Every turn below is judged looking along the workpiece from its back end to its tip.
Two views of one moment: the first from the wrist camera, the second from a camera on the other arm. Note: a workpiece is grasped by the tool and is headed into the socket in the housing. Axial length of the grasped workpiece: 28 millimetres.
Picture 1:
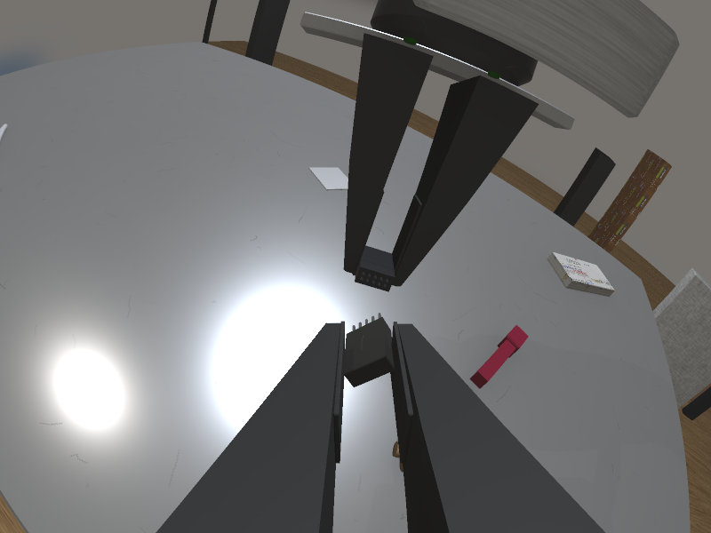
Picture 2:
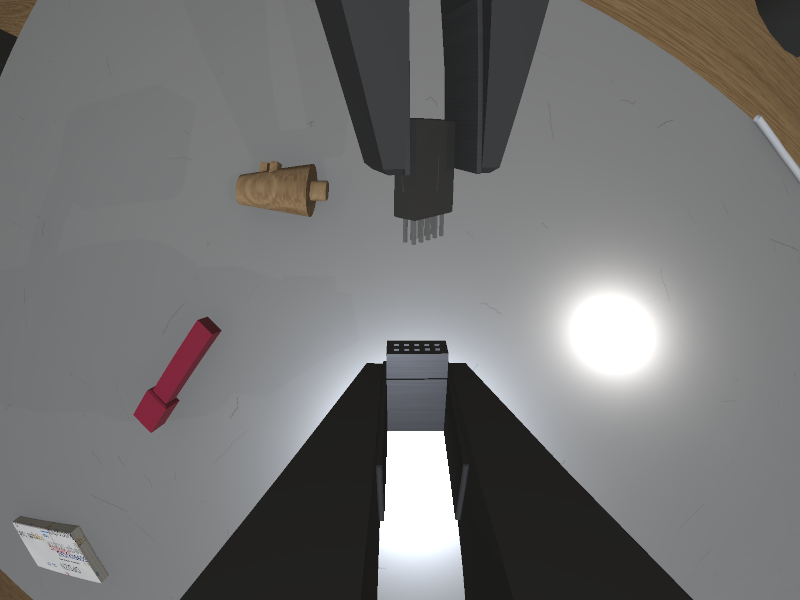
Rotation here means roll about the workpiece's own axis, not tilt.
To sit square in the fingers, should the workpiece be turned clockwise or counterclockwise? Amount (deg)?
Clockwise, 31°
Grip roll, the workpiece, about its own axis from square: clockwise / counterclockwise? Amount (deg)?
Counterclockwise, 31°
